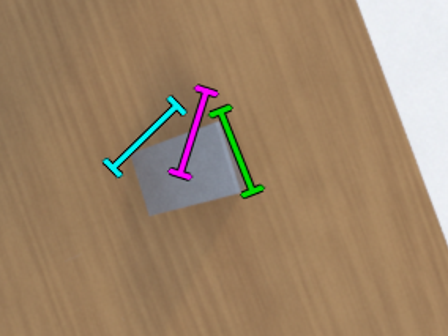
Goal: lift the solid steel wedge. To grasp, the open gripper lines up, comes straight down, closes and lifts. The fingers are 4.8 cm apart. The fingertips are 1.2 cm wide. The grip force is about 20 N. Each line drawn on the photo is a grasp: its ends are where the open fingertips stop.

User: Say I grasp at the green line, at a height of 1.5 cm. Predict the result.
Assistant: It's held firmly, and lifts cleanly.
